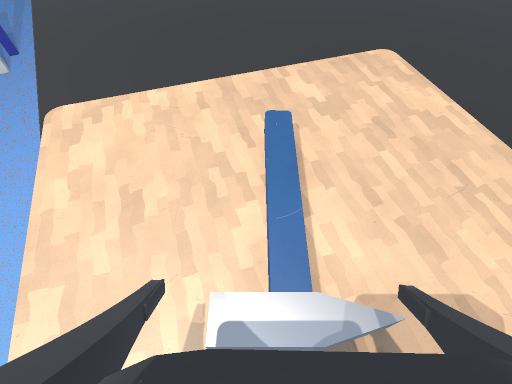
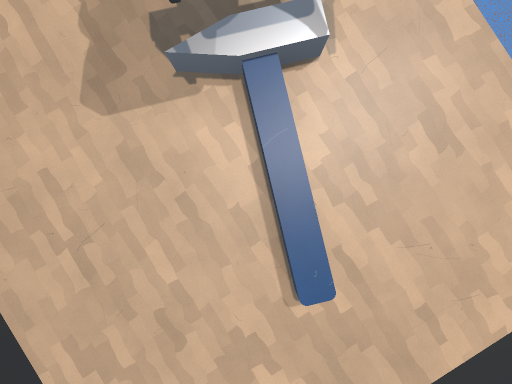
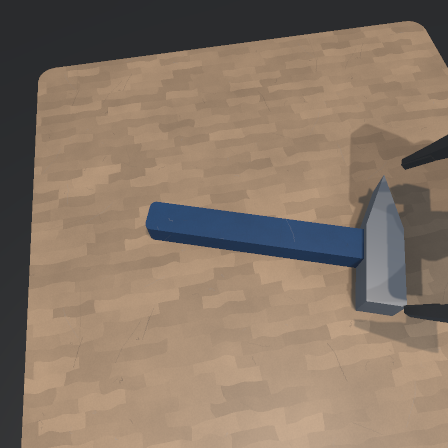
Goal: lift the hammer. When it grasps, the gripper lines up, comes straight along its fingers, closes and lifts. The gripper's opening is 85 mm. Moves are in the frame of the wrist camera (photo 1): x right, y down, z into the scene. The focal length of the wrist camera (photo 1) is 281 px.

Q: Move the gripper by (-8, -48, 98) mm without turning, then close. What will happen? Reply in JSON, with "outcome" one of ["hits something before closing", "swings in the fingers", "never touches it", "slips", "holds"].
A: {"outcome": "swings in the fingers"}

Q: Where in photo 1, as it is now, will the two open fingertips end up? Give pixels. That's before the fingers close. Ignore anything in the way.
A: (197, 172) and (316, 174)

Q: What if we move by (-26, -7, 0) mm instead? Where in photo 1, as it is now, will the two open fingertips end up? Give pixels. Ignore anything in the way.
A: (92, 266) and (325, 271)

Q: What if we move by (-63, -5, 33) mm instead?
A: (56, 252) and (232, 256)

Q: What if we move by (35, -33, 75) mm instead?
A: (259, 193) and (393, 196)

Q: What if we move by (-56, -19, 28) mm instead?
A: (64, 225) and (246, 228)

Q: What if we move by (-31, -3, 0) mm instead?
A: (80, 277) and (313, 282)

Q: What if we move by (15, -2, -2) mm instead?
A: (204, 282) and (441, 287)

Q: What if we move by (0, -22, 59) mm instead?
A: (198, 213) and (346, 217)
